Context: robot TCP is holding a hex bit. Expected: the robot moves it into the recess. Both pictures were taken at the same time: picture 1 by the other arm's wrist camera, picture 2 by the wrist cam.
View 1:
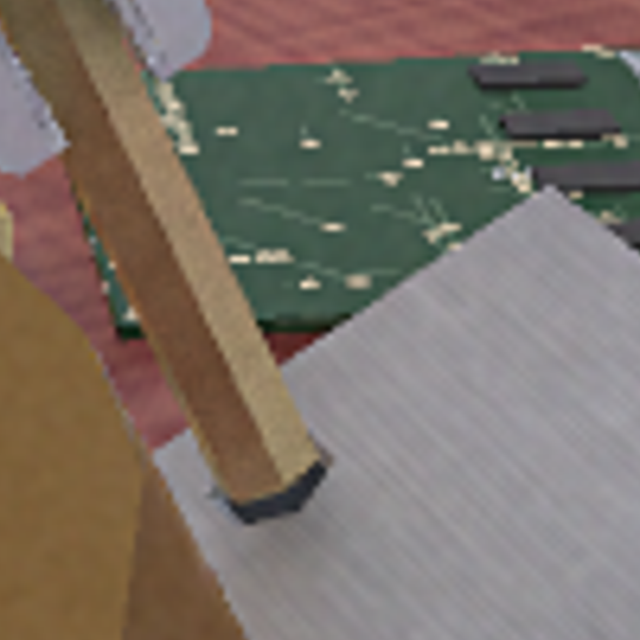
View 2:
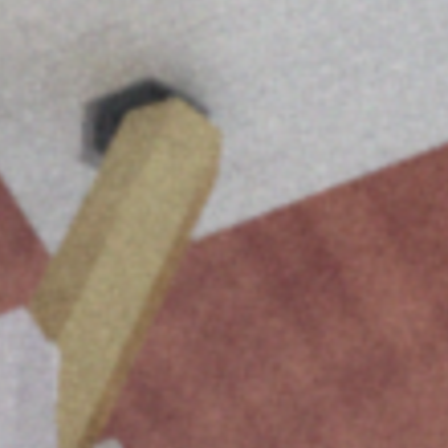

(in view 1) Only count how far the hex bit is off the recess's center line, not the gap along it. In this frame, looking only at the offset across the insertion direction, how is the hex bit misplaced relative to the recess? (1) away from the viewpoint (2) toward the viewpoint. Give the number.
2
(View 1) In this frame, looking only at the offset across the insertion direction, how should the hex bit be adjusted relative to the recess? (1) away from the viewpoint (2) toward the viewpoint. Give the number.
1
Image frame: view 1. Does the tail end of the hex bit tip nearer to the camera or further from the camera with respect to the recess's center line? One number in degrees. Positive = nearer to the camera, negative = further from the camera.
-15
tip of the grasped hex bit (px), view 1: (271, 477)
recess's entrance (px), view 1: (270, 478)
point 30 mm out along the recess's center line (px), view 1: (98, 186)
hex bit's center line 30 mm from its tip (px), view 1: (105, 129)
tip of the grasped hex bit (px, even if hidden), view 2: (175, 141)
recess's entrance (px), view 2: (144, 135)
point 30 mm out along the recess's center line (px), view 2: (137, 396)
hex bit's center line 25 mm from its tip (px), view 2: (74, 348)
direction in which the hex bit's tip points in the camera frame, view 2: [0.33, -0.64, 0.69]
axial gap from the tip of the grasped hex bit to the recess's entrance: 1.9 mm
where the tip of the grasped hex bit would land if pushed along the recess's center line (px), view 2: (175, 126)
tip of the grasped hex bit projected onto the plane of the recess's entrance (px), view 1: (281, 495)
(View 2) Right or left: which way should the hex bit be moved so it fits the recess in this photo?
left
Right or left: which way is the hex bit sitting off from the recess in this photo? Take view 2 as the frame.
right
